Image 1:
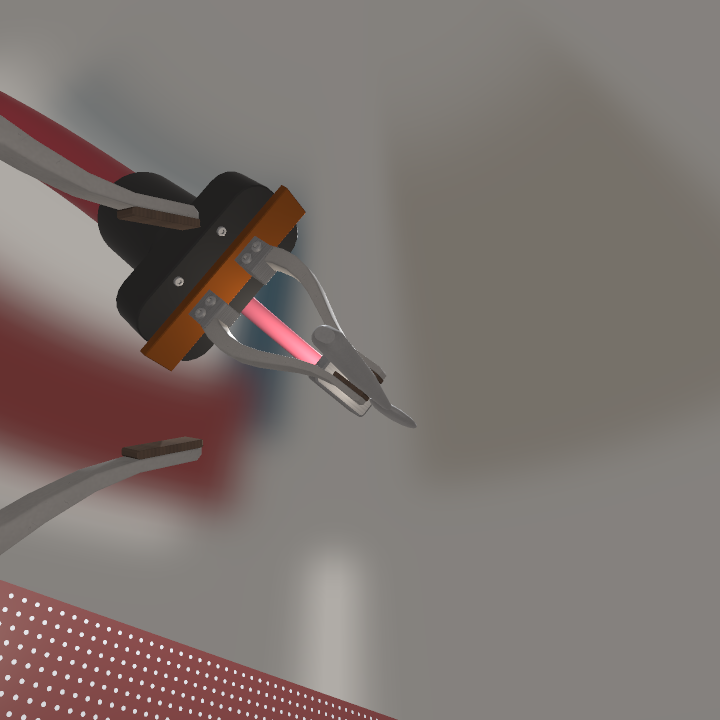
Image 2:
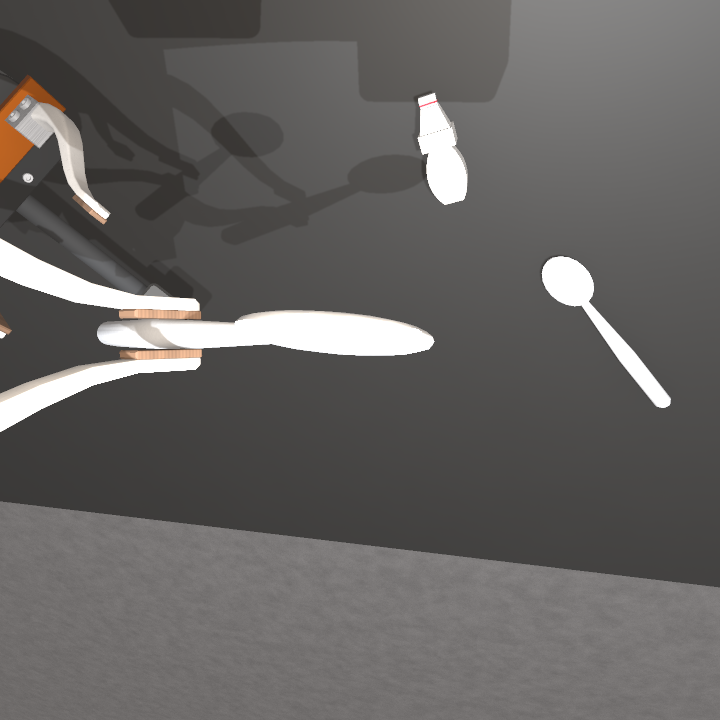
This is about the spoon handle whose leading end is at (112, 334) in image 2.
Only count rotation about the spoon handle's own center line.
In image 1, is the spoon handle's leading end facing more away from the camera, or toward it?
toward
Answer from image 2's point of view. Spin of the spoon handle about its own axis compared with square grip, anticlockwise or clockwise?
clockwise
